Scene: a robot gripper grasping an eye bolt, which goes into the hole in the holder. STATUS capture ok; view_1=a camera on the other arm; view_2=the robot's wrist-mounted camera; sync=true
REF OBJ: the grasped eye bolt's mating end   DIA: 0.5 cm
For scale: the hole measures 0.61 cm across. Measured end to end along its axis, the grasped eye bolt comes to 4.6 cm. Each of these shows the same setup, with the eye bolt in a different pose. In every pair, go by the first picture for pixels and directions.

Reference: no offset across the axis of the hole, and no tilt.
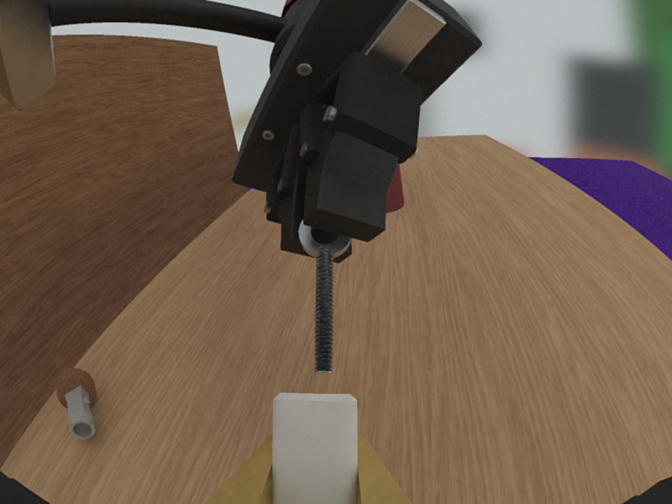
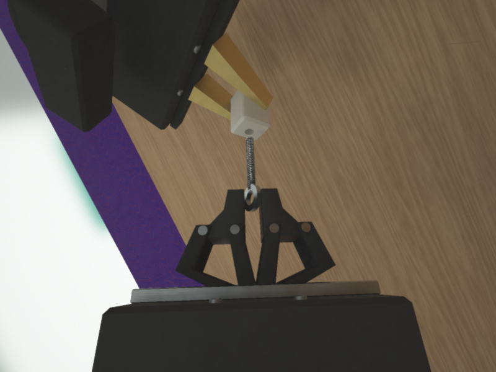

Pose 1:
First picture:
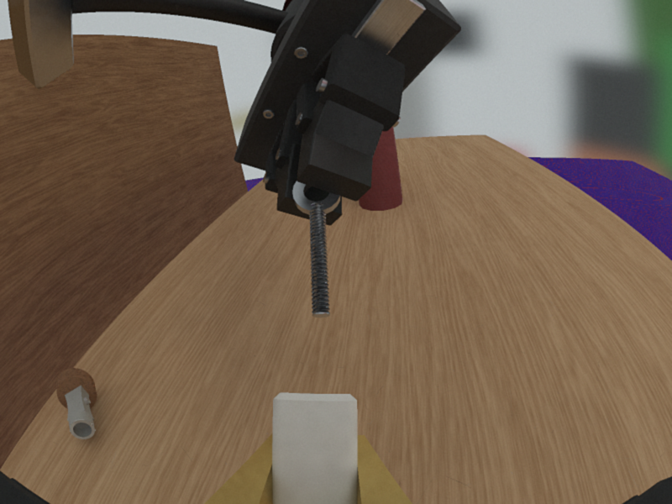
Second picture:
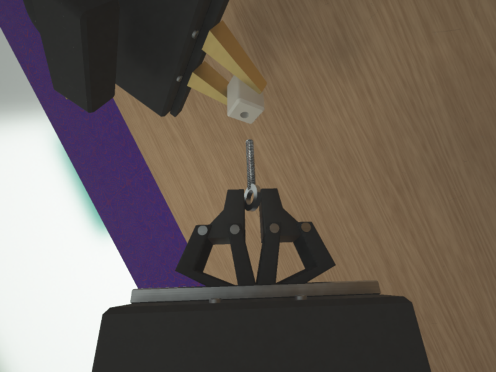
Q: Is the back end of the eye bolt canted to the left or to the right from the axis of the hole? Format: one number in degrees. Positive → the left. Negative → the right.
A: 3
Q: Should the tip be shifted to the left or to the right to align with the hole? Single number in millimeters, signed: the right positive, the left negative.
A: 1
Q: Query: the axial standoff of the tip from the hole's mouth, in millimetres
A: 21

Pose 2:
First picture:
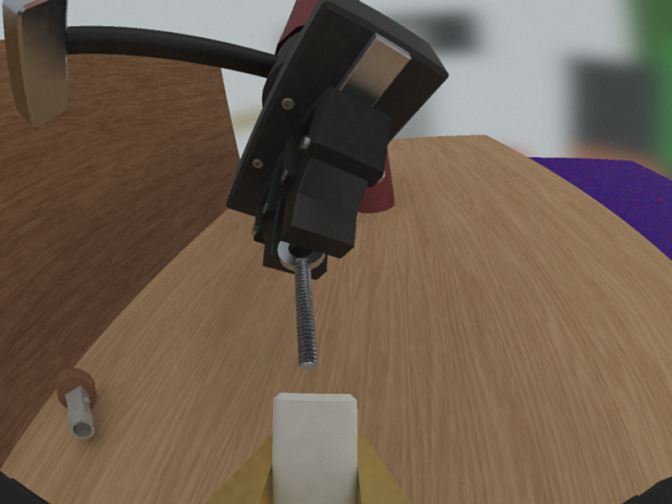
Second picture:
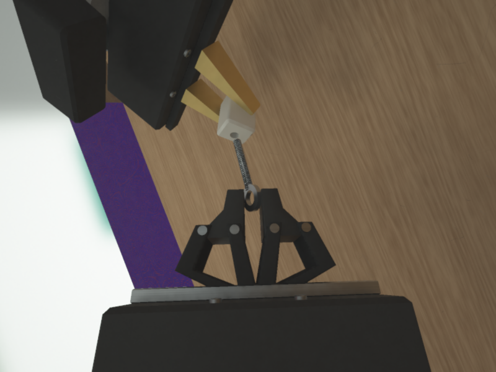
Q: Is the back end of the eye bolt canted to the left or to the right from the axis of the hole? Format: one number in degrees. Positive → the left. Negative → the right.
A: 5
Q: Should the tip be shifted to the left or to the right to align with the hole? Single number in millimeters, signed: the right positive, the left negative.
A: 4
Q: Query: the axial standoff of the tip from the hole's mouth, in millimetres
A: 7

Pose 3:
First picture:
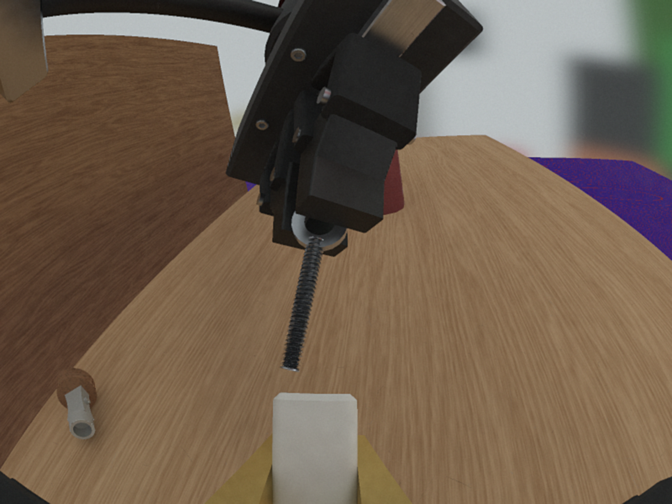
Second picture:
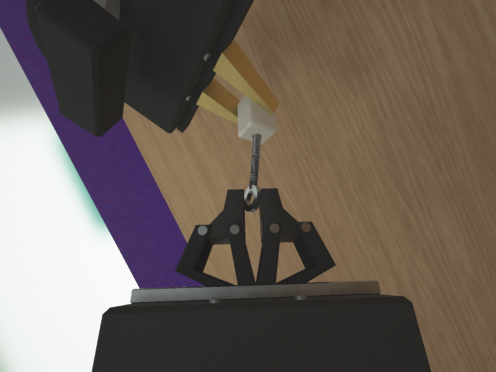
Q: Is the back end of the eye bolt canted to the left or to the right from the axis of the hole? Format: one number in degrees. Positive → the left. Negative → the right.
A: -9
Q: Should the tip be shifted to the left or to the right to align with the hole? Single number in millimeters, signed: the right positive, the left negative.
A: 8
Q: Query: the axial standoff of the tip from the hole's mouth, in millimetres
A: 5
